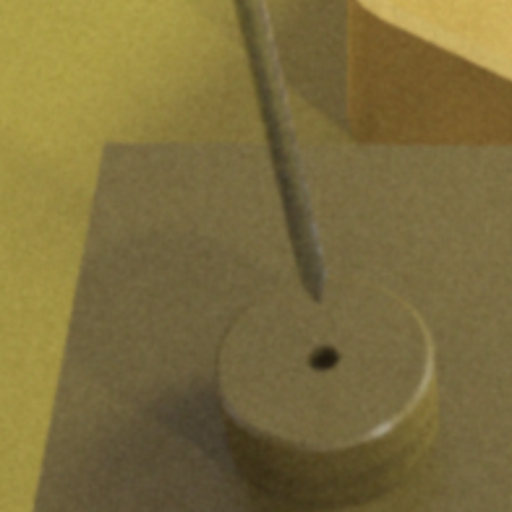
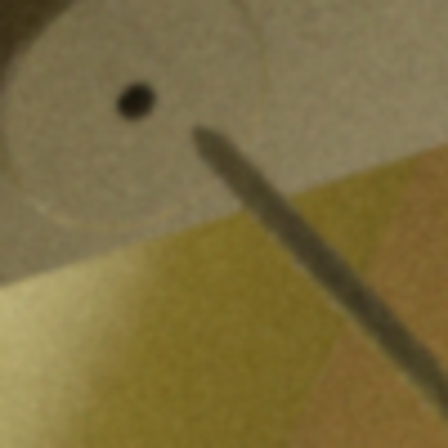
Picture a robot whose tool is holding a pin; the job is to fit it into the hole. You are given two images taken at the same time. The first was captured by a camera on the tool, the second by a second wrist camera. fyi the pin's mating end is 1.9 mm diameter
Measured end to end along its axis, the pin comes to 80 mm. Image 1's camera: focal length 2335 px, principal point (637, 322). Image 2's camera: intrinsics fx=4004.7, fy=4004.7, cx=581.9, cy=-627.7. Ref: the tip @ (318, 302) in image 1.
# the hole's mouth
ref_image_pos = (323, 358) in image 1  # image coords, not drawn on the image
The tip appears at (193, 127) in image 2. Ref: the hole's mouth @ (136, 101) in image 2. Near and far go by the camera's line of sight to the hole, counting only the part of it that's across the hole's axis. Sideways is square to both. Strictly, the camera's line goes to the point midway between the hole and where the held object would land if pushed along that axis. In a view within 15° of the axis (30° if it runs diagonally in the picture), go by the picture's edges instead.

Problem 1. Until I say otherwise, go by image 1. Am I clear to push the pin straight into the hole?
No. Tilt the pin's tail end 3° to the right, pivoting on its tip. Move the pin 1.6 mm nearer to the camera. Then guide it straight in.
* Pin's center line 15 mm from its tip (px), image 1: (284, 157)
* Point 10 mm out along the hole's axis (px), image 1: (309, 268)
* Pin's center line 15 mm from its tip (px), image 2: (306, 247)
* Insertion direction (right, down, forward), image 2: [-0.45, -0.29, 0.85]
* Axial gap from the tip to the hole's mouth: 4.3 mm
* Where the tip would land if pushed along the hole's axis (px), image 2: (164, 91)
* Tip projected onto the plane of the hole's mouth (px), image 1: (324, 339)
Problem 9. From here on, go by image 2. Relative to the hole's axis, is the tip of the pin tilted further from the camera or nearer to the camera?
Further
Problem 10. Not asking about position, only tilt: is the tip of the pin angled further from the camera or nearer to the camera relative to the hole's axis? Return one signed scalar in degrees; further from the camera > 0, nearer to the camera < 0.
2
